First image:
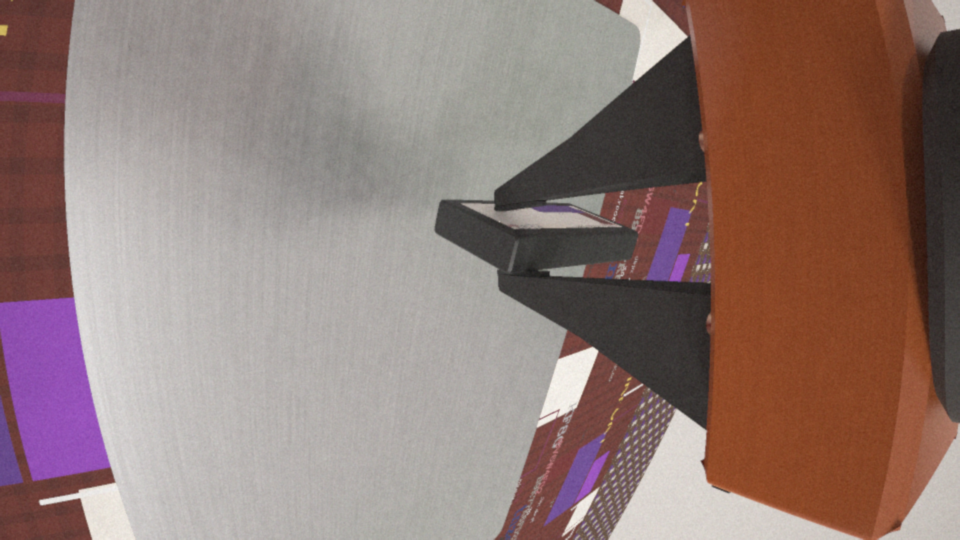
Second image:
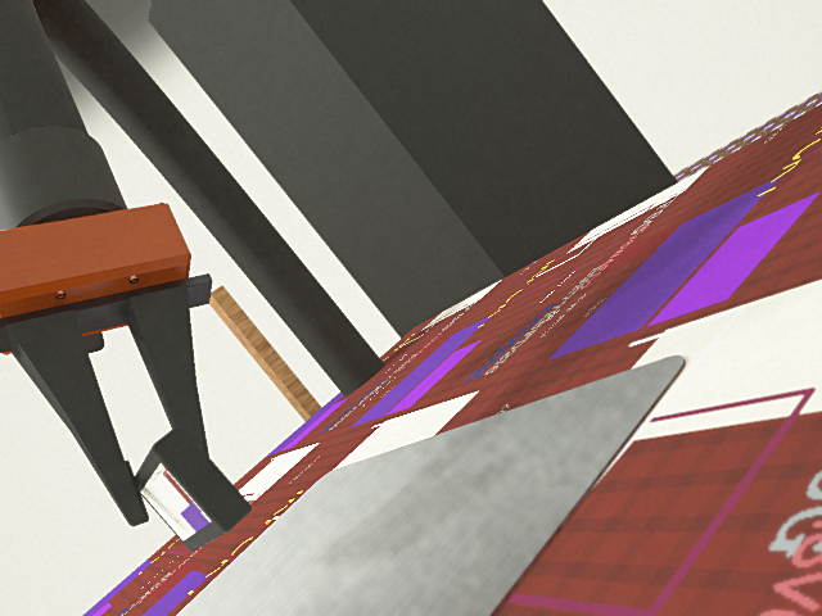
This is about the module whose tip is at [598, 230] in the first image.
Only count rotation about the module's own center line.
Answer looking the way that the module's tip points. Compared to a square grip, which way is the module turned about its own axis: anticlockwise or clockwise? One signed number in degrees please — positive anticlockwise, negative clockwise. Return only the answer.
-22
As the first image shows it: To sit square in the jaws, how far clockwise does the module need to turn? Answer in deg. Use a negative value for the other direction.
-22
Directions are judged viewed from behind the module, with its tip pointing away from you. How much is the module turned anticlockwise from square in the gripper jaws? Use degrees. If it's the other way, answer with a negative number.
-22
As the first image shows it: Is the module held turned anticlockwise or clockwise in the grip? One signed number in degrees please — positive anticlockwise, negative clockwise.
-22
